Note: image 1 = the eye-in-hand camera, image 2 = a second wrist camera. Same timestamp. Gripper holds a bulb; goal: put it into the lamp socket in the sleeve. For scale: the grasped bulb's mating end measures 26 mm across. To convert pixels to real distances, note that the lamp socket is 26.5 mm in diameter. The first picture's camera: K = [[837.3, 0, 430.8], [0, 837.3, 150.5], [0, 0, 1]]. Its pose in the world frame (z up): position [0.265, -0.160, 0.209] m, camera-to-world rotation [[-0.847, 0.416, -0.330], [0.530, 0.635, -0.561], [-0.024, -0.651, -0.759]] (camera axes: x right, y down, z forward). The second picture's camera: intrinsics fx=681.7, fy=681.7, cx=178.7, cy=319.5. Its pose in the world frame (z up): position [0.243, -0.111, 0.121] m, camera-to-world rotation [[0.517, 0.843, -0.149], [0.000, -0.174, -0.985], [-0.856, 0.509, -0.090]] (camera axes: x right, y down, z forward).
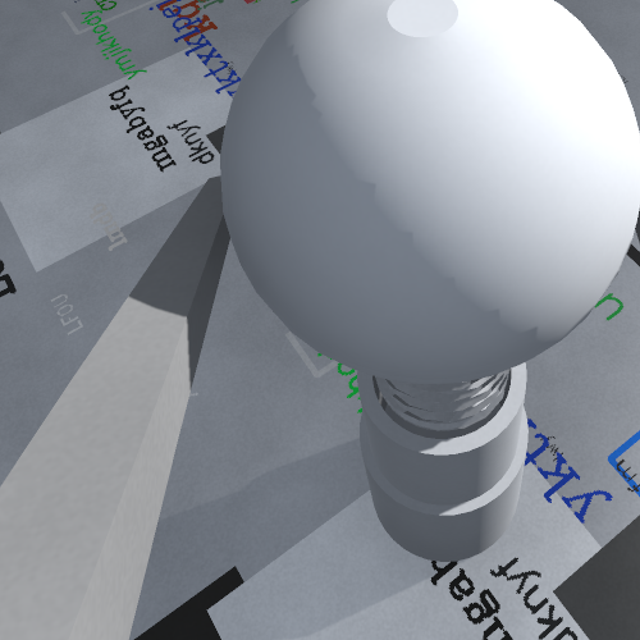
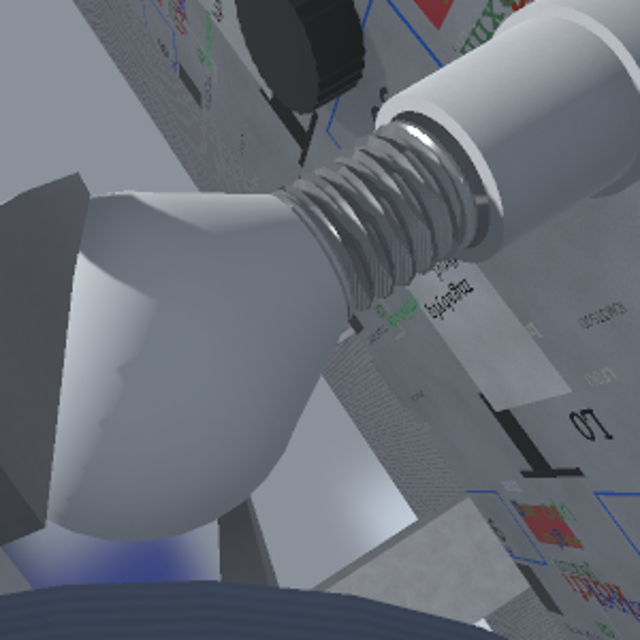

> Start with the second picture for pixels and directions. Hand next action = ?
It's lined up and straight, so guide it straight in.
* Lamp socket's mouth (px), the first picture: (441, 370)
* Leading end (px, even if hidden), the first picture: (442, 368)
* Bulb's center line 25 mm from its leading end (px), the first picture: (438, 299)
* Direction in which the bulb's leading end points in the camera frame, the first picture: [0.04, 0.65, 0.76]
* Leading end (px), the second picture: (427, 184)
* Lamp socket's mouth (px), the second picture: (433, 182)
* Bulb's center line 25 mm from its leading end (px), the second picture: (306, 258)
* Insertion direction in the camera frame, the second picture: [0.86, -0.51, 0.09]
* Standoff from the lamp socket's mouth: 1.2 mm
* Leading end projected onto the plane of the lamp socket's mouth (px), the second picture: (433, 181)
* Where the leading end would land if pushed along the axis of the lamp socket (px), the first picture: (442, 370)
